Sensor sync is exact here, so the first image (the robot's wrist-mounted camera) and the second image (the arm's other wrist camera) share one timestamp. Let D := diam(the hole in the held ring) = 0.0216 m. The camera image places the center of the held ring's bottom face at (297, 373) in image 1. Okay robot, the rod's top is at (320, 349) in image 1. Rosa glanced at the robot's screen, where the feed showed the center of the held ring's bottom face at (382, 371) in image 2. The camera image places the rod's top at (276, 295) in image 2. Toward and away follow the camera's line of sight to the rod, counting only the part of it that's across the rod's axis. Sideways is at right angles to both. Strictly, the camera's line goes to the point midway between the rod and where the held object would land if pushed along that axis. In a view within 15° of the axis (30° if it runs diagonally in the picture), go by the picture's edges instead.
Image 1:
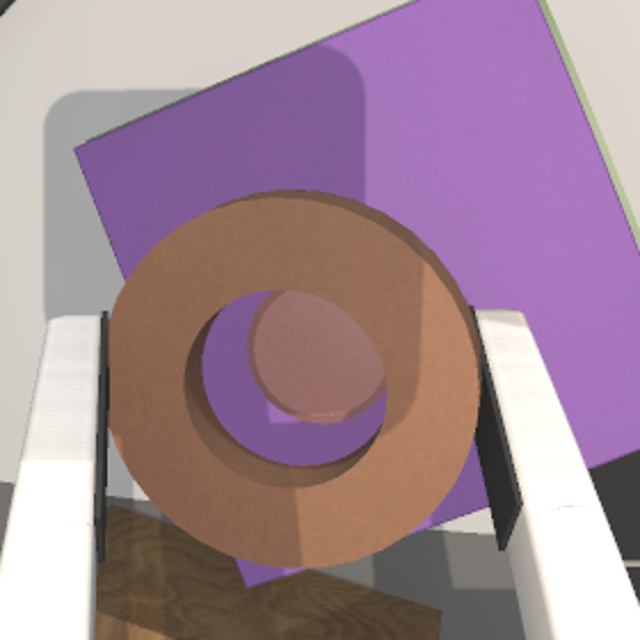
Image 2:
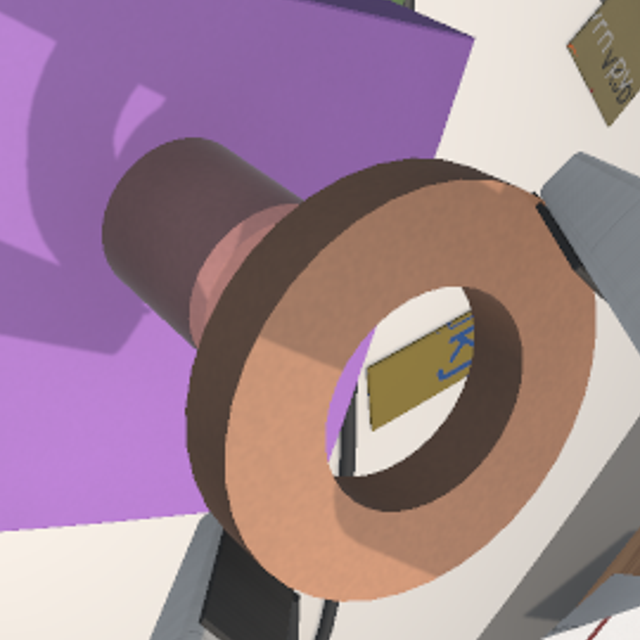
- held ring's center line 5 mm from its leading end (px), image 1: (287, 385)
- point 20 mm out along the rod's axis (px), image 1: (297, 375)
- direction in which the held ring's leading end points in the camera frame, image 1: [0.31, -0.14, 0.94]
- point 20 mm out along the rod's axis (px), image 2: (403, 393)
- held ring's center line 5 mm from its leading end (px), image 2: (415, 393)
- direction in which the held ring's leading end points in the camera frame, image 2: [-0.58, -0.22, 0.78]
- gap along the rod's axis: 17 mm
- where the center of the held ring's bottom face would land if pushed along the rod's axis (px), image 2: (277, 290)
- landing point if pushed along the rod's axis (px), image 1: (317, 351)

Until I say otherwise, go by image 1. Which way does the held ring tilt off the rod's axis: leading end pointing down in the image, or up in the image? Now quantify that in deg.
up, 7°

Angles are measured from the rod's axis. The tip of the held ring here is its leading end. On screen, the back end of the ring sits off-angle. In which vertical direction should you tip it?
Up

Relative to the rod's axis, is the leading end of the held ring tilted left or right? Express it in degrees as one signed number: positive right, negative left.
+3
